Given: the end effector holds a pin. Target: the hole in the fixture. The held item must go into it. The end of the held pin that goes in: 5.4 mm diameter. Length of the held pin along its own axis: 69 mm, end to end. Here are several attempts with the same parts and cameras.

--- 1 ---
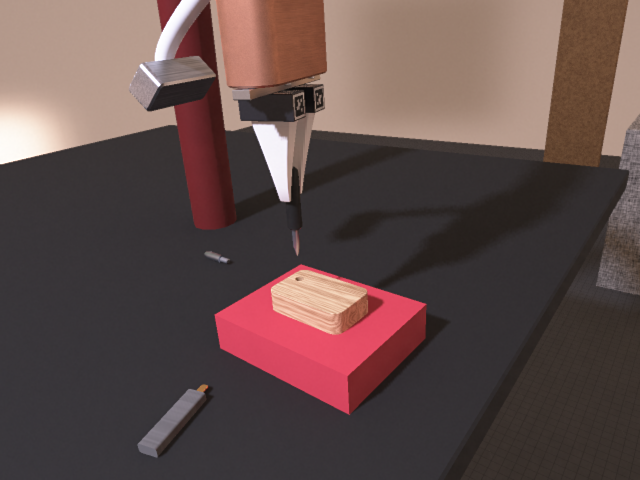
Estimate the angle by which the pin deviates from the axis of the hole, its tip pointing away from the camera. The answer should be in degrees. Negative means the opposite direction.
0.0
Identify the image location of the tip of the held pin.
[297, 255]

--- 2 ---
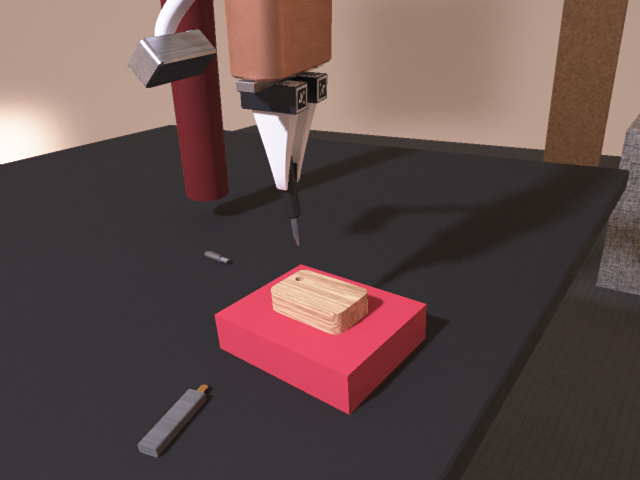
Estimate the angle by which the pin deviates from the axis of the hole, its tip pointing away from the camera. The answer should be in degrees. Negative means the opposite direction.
-6.8
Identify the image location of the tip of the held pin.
[298, 245]

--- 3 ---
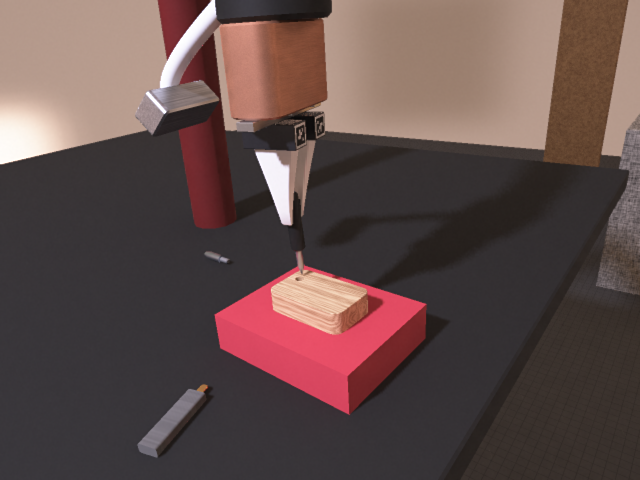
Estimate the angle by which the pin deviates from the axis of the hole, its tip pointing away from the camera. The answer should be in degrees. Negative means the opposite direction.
0.9
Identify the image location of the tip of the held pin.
[302, 274]

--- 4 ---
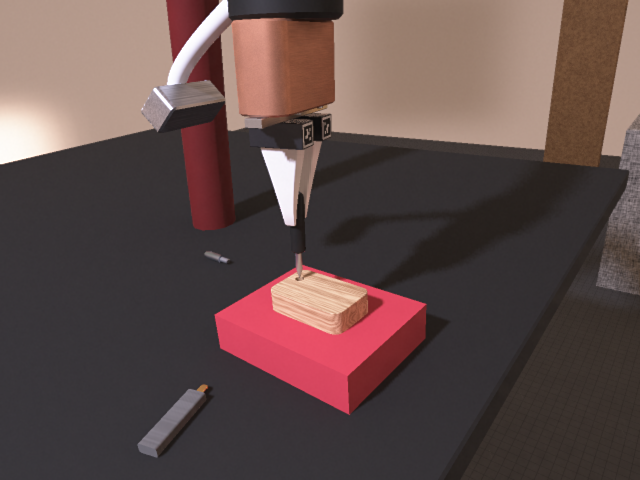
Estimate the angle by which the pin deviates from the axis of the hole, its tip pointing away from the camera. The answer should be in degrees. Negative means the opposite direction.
-1.6
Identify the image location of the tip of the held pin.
[299, 277]

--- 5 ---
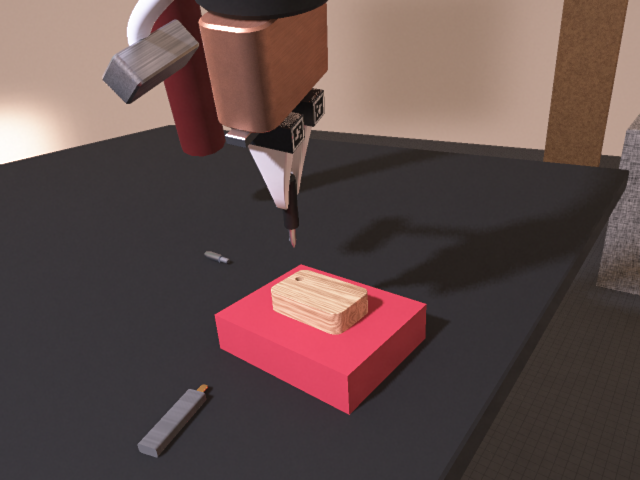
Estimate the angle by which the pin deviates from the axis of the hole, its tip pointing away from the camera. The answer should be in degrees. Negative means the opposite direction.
20.8
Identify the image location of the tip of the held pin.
[293, 247]

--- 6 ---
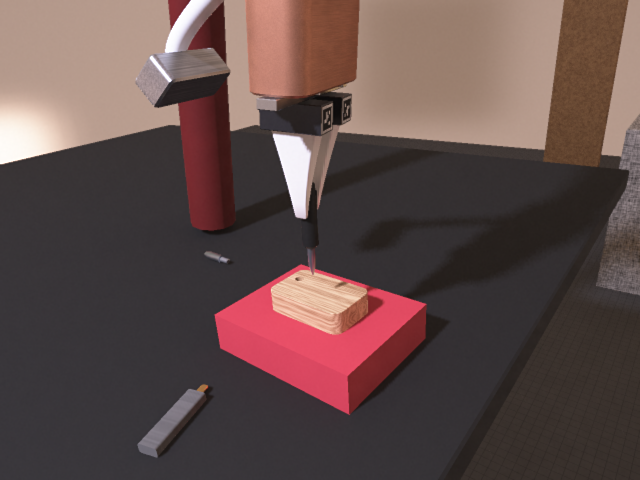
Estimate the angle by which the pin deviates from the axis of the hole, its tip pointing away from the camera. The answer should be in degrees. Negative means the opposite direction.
0.0
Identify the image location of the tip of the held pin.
[313, 274]

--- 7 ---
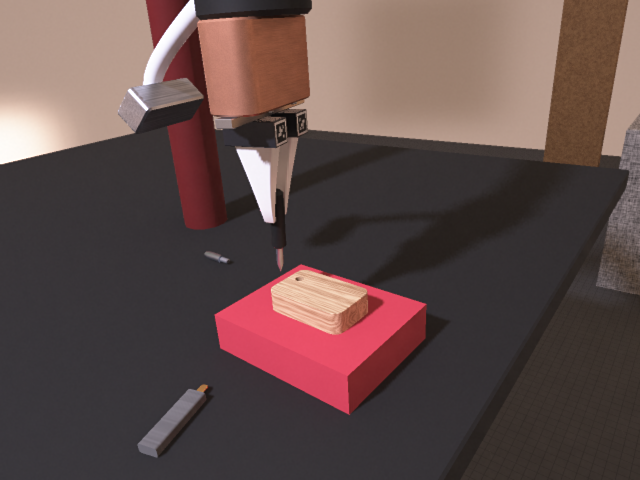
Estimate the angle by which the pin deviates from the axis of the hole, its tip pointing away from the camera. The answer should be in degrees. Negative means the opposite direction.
4.9
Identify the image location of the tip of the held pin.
[280, 271]
